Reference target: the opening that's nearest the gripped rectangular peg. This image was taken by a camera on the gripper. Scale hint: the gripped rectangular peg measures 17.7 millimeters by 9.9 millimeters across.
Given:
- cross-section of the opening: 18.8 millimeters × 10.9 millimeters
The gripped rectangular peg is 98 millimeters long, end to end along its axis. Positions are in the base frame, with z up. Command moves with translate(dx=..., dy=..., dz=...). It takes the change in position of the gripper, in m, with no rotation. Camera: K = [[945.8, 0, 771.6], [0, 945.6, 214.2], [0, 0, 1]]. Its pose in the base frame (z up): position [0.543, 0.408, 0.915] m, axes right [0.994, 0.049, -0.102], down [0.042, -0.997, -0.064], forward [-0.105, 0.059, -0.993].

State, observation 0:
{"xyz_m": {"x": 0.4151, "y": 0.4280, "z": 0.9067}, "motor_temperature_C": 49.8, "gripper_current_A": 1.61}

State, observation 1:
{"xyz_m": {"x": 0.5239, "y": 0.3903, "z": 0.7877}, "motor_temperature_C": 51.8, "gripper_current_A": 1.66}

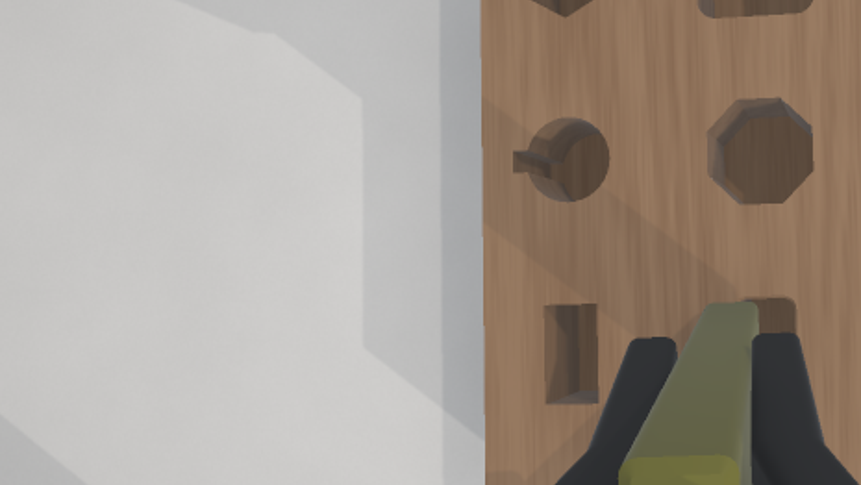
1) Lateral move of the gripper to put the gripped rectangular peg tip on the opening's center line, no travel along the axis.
translate(dx=0.0059, dy=0.0002, dz=0.0000)
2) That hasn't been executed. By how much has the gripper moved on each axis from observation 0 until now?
{"x": 0.1088, "y": -0.0377, "z": -0.1190}
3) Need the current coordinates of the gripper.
{"x": 0.5239, "y": 0.3903, "z": 0.7877}
